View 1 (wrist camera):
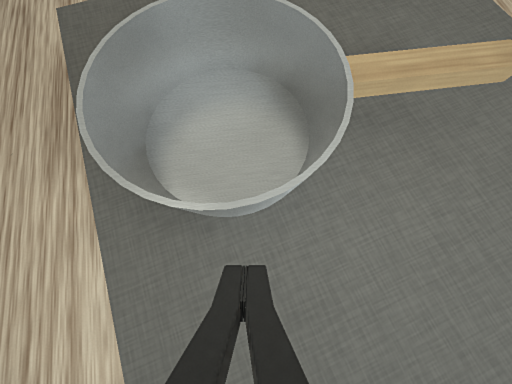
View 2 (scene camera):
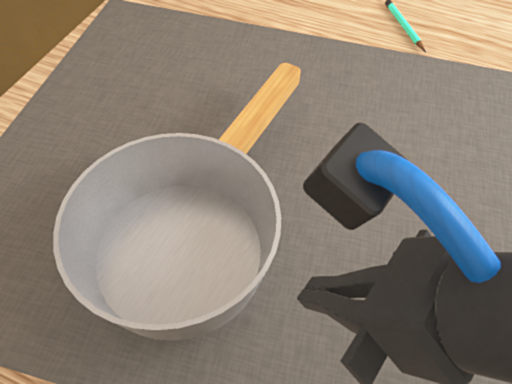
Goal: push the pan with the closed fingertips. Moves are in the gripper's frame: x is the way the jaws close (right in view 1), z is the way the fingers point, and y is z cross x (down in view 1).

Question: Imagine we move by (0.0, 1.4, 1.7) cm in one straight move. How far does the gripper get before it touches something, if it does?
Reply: All the way

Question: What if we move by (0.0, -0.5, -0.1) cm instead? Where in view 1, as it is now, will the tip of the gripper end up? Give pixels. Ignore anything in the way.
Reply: (245, 266)

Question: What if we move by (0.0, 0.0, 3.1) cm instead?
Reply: (247, 240)

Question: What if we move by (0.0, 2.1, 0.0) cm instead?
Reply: (246, 307)

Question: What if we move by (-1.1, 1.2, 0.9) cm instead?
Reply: (225, 280)

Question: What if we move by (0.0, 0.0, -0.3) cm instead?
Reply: (245, 278)

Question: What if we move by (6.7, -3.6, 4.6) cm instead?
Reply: (353, 178)

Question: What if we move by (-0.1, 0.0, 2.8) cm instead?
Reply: (244, 243)
